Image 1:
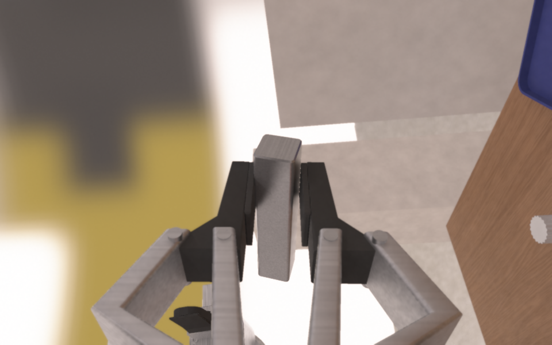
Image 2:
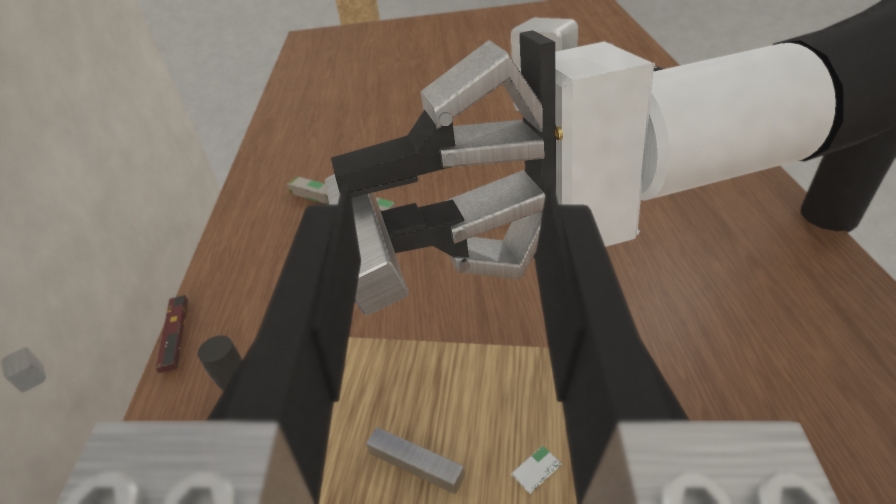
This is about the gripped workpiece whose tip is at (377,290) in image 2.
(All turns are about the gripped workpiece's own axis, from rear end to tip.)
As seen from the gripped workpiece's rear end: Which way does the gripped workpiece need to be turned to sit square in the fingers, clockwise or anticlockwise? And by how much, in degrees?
14° anticlockwise
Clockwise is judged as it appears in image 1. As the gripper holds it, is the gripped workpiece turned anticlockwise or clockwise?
clockwise
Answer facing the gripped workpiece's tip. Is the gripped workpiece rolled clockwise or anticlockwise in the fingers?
anticlockwise
